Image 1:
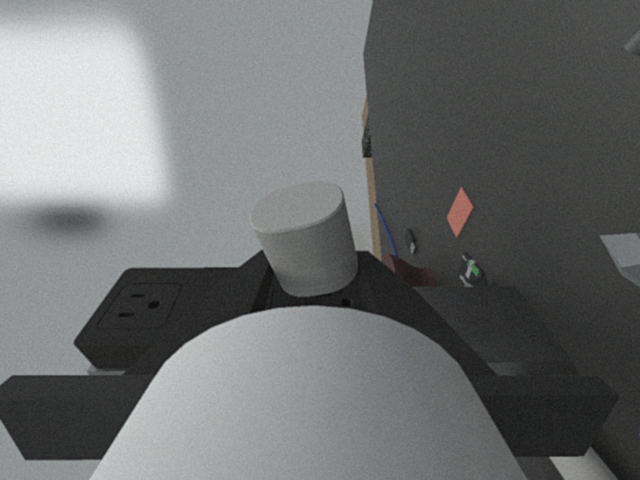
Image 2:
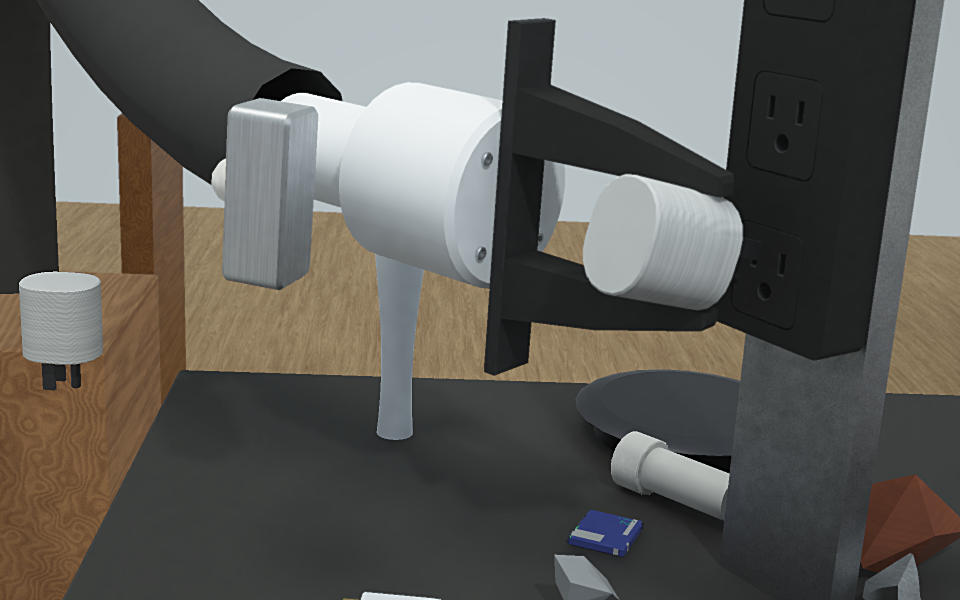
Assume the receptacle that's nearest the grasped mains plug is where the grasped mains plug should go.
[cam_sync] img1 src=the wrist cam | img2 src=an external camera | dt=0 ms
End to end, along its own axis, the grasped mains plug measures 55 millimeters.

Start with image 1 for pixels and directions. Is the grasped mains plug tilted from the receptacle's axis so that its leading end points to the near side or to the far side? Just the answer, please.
far side

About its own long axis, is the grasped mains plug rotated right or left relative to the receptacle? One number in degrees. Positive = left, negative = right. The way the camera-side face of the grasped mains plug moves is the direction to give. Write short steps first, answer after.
Across its leading end, its midline runs from [310, 294] to [342, 289]
Matched to the receptacle, that would run from [310, 295] to [342, 289]
So it's rolled about 1° left
Answer: 1

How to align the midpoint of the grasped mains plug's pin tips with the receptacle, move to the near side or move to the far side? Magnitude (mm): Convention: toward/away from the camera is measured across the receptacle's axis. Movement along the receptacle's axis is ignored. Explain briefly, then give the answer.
Image 1: leading end at [326, 292], receptacle at [335, 302]
Image 2: leading end at [740, 260], receptacle at [765, 274]
Let g be the gap along the axis, d the offset away from image 1's camera, and s the offset to the right in image 1
s ≈ -5.2 mm
In image 1 it looks 4.4 mm out along the axis: 0.64 g + 0.76 d + 0.02 s = 4.4
In image 2 it looks 7.4 mm out along the axis: 0.71 g - 0.63 d + 0.33 s = 7.4
Solving: g = 10.4 mm, d = -2.8 mm
Answer: far side, 2.8 mm

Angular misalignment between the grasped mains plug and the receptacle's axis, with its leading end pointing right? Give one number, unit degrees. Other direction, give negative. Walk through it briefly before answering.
Leading end at [326, 292]
50 mm back along its center line: [299, 213]
If it were straight, that would be at [330, 208]
The difference has a component of 31.2 px left
At about 2.49 px/mm, that's 31.2 / 2.49 = 12.5 mm
Its rear end leans asin(12.5 / 50) = 14° that way, so its leading end points right
Answer: 14
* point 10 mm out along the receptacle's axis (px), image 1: [336, 289]
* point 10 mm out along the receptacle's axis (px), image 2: [744, 278]
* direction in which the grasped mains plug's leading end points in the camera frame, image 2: [0.80, 0.13, 0.58]
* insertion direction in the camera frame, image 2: [0.83, -0.12, 0.54]
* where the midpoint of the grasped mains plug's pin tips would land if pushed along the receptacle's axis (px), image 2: [762, 257]
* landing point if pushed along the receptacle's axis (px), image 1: [325, 305]
